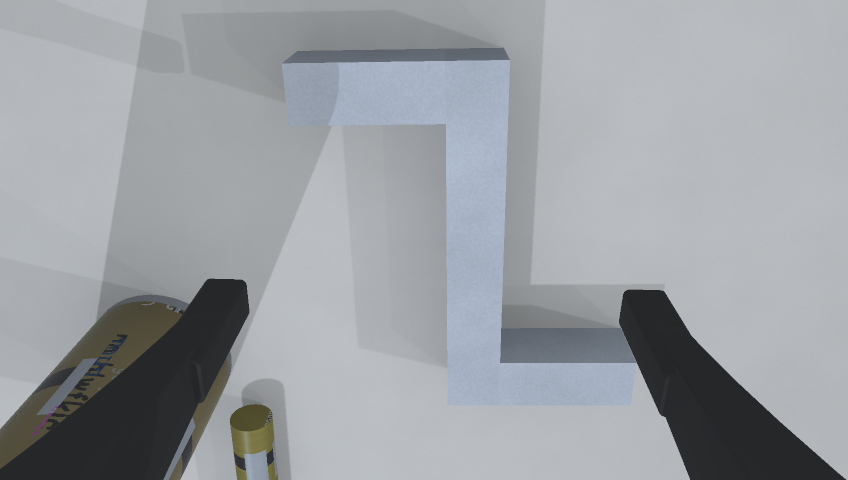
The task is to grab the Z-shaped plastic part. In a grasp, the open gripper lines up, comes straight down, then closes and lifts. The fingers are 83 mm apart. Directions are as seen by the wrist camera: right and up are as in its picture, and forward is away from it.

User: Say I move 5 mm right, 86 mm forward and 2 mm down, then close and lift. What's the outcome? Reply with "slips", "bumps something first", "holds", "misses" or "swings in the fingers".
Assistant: holds
